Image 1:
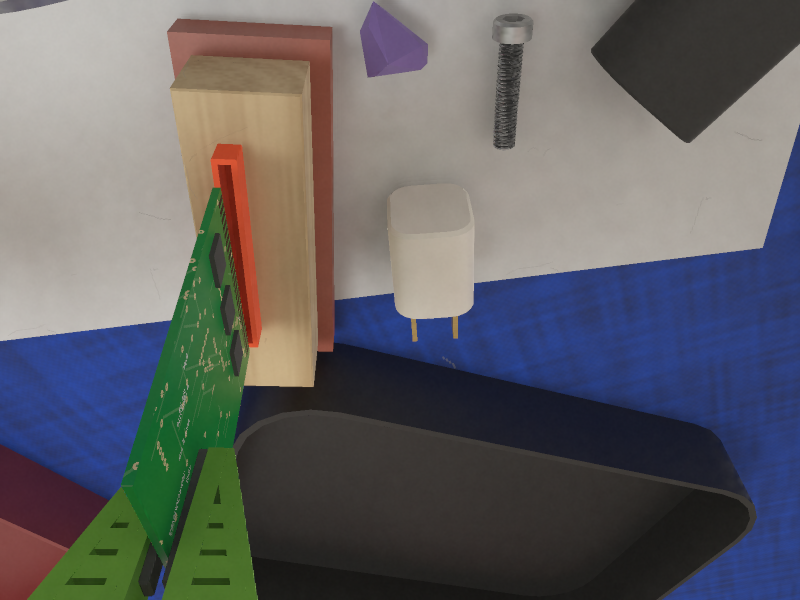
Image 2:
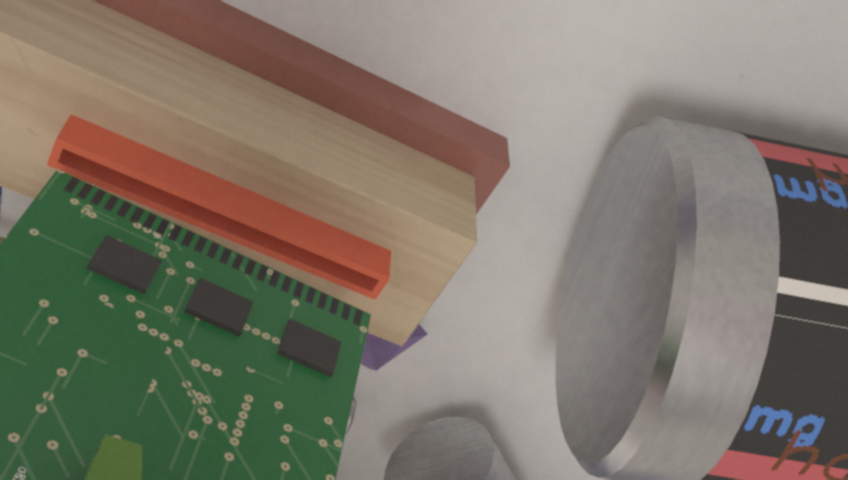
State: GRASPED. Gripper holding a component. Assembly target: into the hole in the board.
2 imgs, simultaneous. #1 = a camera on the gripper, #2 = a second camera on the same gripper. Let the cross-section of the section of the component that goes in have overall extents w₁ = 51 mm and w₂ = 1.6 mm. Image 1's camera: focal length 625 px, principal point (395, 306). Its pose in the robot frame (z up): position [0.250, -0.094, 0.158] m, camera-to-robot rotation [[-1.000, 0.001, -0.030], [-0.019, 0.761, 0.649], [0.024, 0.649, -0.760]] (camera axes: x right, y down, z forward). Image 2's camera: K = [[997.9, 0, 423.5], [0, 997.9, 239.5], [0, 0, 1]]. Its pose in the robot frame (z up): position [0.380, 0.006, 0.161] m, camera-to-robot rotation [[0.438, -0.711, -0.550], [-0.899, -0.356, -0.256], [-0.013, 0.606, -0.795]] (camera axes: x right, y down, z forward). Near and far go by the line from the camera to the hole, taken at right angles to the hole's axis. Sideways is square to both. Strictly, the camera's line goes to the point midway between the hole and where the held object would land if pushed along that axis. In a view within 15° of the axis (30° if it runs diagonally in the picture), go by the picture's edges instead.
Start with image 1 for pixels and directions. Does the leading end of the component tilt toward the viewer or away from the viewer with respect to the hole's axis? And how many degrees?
toward, 5°
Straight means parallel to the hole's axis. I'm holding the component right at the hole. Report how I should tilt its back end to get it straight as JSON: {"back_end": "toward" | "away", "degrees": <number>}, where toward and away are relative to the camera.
{"back_end": "toward", "degrees": 5}
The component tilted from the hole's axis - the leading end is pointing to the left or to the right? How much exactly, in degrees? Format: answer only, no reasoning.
left, 2°
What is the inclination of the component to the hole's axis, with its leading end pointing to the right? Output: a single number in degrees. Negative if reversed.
-2
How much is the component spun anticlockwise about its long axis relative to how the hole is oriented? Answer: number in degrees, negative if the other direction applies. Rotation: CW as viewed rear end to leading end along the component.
+1
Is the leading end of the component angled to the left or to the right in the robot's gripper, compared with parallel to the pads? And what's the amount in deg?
left, 1°
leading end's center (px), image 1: (233, 279)
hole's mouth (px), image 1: (237, 264)
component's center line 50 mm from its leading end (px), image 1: (189, 474)
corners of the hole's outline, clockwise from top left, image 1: (217, 164), (230, 165), (253, 343), (242, 343)
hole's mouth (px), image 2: (225, 223)
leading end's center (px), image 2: (218, 246)
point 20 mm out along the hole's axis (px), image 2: (200, 309)
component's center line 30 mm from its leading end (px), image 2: (155, 384)
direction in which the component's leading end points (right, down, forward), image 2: [0.09, -0.57, 0.81]
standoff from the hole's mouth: 5.7 mm
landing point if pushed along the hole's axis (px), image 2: (224, 224)
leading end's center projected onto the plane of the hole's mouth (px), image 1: (237, 264)
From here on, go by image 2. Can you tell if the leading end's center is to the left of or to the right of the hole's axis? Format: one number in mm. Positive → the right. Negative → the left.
0.0
